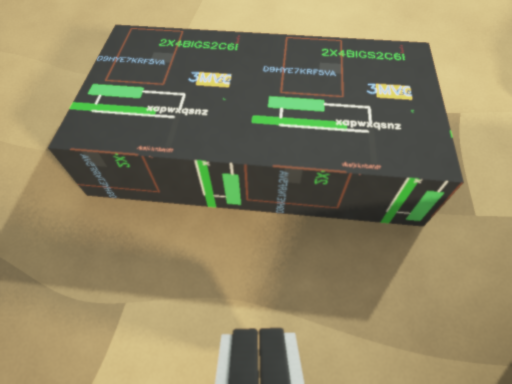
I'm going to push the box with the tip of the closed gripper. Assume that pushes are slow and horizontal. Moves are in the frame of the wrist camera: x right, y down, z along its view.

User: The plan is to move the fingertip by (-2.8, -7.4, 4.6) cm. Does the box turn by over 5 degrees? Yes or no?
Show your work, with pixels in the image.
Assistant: The push goes from (258, 355) to (182, 99).
In the image, it goes mostly up.
The center of mass is at (259, 118).
The push's line passes left of the center of mass.
Pushing up, left of the center of mass, turns it clockwise.
Answer: Yes

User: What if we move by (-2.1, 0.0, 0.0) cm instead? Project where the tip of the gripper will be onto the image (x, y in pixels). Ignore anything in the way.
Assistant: (171, 355)

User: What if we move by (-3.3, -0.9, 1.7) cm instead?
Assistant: (142, 296)
